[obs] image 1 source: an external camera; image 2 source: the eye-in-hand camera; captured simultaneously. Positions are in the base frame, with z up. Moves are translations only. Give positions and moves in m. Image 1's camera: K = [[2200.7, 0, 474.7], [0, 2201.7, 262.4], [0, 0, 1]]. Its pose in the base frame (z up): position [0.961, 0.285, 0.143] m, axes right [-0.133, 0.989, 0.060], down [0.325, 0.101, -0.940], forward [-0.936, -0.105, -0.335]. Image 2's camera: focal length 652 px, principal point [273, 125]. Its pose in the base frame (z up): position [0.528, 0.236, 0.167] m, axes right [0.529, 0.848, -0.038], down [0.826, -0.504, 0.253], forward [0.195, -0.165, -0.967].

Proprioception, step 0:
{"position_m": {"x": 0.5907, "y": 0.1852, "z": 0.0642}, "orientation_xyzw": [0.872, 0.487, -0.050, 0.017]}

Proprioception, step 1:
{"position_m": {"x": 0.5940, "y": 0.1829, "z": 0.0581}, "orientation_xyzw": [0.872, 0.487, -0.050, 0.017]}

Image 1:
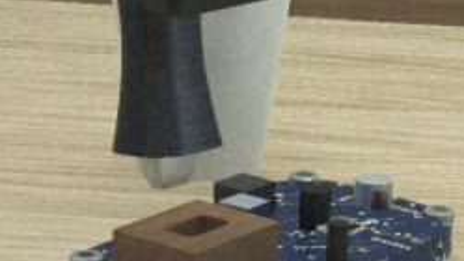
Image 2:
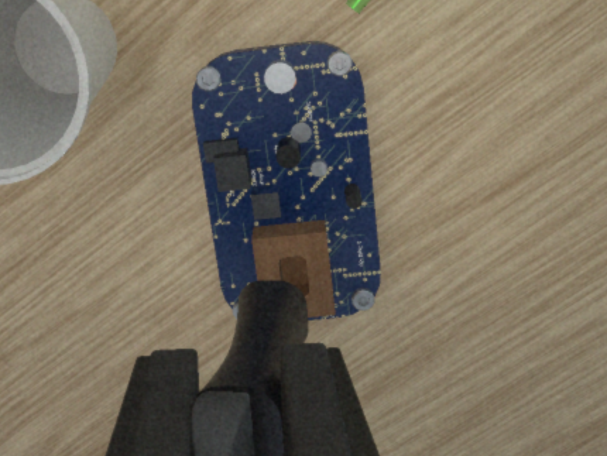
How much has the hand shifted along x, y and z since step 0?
{"x": 0.0033, "y": -0.0023, "z": -0.0061}

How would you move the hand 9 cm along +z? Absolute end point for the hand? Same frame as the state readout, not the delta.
{"x": 0.5940, "y": 0.1829, "z": 0.1481}

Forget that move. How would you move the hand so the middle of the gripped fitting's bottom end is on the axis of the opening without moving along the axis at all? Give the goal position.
{"x": 0.5936, "y": 0.1879, "z": 0.0581}
